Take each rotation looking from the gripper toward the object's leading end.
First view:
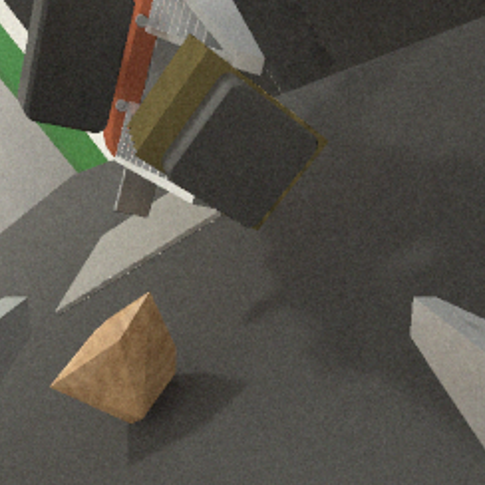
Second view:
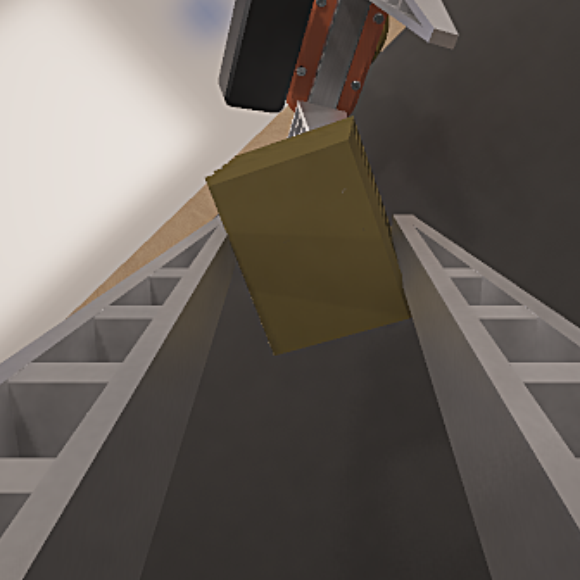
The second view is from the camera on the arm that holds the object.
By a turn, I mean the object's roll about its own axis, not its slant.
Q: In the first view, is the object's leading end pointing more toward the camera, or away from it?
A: toward

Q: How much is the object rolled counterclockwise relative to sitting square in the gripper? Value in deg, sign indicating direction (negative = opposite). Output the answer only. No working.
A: +19
